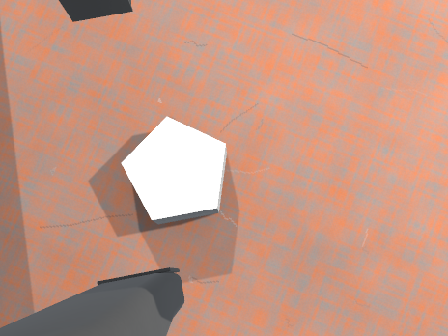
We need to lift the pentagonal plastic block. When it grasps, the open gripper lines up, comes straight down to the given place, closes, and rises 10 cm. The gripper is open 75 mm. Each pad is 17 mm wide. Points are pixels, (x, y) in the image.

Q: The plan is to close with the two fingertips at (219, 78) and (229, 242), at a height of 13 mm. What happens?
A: It's held firmly, and lifts cleanly.
